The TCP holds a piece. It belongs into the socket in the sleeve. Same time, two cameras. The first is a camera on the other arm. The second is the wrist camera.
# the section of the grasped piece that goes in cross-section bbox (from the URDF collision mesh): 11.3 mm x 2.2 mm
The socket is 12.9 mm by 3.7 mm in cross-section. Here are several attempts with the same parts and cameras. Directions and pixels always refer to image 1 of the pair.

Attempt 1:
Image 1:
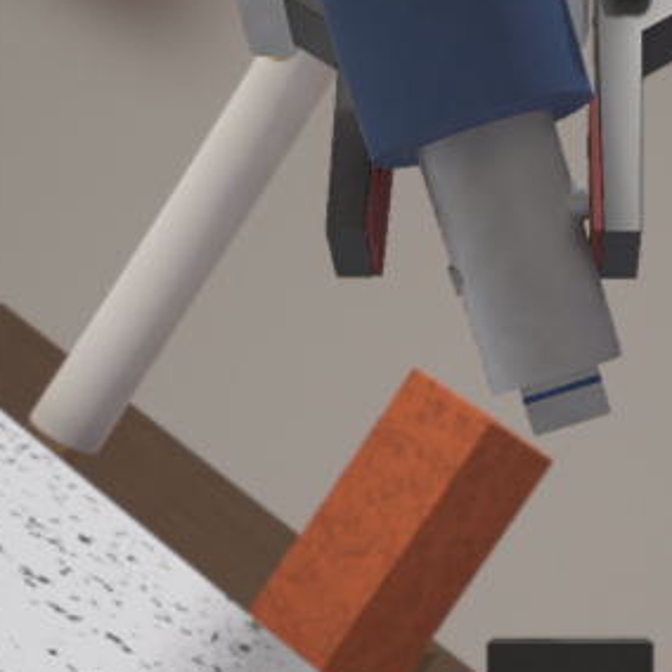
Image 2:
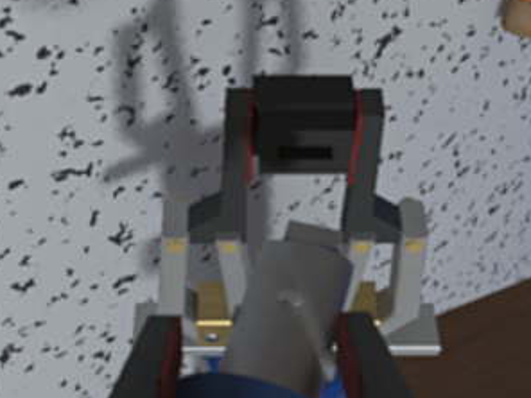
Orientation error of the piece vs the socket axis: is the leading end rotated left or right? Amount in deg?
Right, 17.0°

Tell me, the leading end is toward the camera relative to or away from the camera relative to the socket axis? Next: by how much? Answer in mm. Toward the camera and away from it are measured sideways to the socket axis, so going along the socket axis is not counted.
Away, 3 mm

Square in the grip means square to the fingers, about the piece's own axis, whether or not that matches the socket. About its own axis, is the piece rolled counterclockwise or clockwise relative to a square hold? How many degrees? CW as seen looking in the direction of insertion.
Counterclockwise, 1.3°

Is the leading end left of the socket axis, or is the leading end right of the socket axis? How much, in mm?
0 mm

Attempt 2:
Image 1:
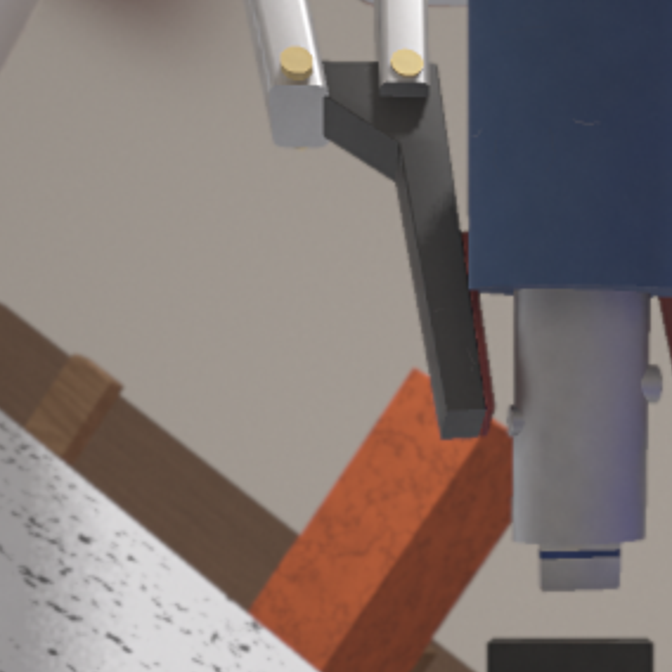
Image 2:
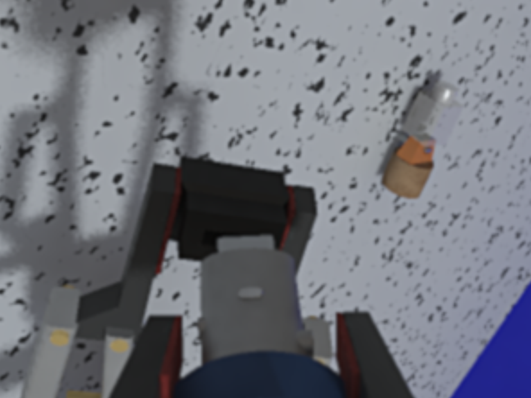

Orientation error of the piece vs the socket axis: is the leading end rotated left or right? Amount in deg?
Left, 0.7°

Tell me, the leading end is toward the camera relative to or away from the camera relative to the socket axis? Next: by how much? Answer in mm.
Away, 5 mm

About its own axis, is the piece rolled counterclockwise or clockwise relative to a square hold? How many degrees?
Clockwise, 0.3°

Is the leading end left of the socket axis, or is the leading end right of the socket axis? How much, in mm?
Right, 1 mm
